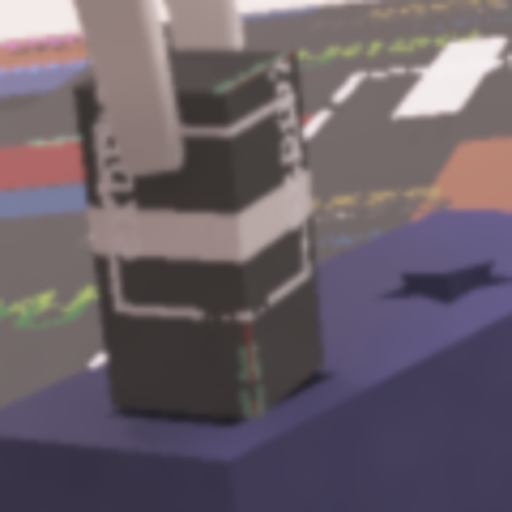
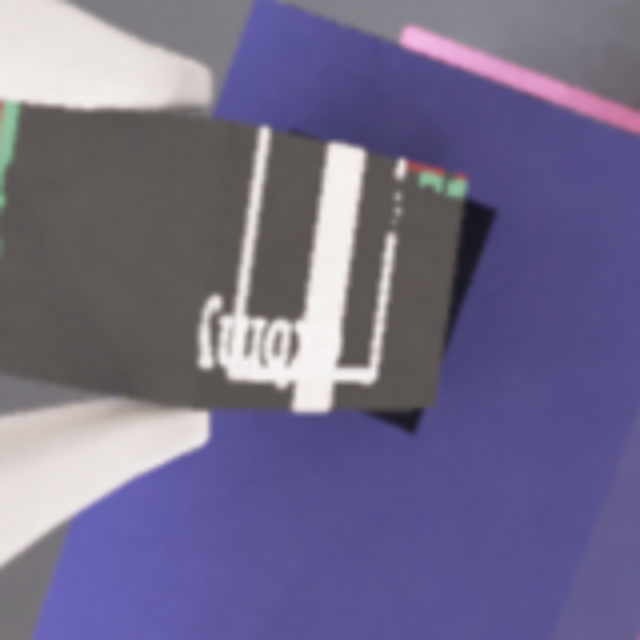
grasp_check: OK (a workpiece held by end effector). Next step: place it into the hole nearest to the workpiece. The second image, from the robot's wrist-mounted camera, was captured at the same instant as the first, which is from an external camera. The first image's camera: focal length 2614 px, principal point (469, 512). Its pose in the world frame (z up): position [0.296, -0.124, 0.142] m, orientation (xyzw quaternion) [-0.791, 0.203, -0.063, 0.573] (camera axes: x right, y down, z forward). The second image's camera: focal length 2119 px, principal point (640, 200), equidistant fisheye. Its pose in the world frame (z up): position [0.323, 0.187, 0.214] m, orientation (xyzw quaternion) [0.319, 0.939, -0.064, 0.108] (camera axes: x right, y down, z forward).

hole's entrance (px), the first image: (222, 394)
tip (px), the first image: (219, 384)
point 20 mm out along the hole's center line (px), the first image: (192, 220)
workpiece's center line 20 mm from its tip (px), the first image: (201, 211)
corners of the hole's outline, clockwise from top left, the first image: (105, 415), (213, 363), (338, 373), (233, 427)
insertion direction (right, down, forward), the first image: [0.13, 0.93, 0.33]
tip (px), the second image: (347, 277)
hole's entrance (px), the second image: (351, 279)
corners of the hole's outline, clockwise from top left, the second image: (290, 127), (498, 210), (414, 435), (212, 345)
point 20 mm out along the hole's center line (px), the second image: (244, 275)
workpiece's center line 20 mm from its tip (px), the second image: (217, 262)
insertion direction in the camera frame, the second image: [0.24, 0.05, 0.97]
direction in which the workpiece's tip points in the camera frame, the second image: [0.32, 0.09, 0.94]
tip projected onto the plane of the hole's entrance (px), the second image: (352, 277)
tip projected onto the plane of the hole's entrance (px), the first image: (221, 394)

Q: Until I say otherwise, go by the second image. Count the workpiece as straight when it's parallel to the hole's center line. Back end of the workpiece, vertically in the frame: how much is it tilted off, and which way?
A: 2°, up

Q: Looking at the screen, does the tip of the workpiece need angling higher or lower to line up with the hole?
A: Higher

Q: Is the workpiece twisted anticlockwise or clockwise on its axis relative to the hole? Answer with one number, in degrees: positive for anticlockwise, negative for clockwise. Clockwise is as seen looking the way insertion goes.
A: +14

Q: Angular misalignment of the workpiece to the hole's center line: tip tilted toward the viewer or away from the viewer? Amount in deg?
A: 5° toward

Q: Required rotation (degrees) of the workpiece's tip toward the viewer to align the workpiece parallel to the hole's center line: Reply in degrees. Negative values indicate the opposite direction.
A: -5

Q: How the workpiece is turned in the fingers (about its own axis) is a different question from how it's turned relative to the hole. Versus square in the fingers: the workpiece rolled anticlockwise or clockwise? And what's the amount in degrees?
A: 6° clockwise
